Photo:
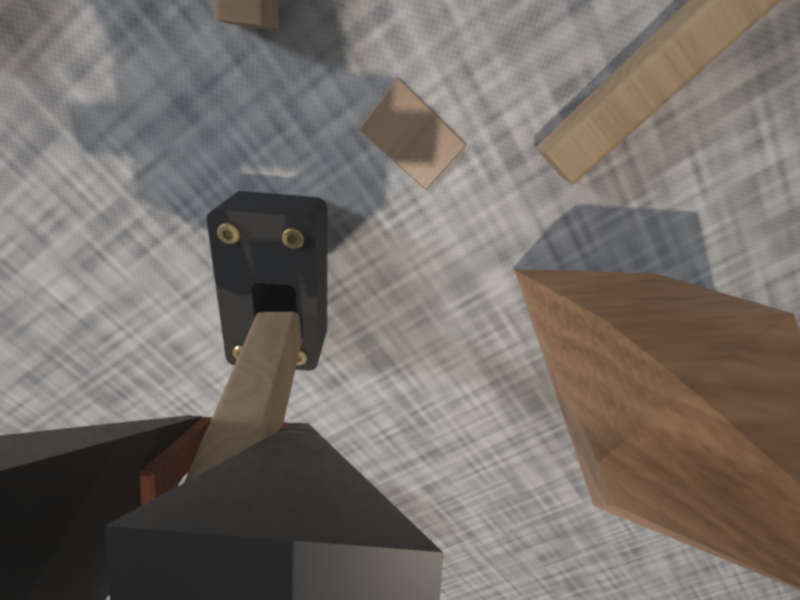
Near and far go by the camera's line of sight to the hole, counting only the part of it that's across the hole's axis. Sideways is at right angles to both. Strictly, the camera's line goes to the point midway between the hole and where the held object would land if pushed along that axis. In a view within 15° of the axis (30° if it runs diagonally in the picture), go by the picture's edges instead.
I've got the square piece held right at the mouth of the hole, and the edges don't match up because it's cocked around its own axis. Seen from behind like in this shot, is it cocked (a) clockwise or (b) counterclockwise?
b

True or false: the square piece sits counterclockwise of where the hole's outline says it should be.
True.

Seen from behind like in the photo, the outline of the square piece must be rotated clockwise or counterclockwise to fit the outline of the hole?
clockwise

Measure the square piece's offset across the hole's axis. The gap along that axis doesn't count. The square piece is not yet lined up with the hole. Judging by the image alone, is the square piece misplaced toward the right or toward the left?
Toward the right

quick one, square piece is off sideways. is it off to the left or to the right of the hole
to the right

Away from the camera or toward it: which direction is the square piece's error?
Away from the camera.

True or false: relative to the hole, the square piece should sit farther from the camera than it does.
False

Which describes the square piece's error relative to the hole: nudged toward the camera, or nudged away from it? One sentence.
It's nudged away from the camera.

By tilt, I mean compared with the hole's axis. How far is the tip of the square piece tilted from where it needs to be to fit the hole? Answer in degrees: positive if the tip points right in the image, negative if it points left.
-4°

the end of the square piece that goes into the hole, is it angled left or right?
left
